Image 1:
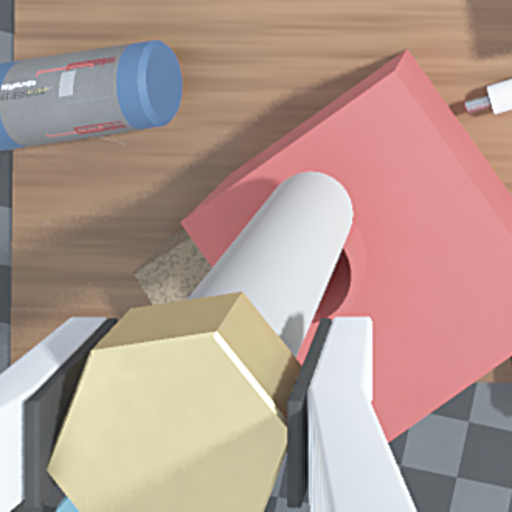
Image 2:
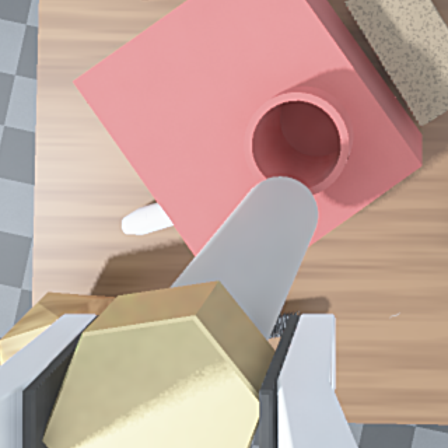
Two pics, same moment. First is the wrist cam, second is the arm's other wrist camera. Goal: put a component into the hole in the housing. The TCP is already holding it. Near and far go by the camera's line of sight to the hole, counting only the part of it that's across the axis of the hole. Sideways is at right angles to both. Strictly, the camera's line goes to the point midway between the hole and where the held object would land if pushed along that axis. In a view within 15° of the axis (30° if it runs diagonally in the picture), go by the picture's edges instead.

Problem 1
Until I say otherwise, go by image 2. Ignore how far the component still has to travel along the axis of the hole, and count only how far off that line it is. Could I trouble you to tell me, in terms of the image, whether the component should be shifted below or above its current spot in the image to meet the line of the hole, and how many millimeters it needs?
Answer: Above, 22.2 mm

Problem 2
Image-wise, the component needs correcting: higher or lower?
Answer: Higher

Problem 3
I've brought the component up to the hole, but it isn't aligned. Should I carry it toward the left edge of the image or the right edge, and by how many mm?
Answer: The right edge, 4.2 mm
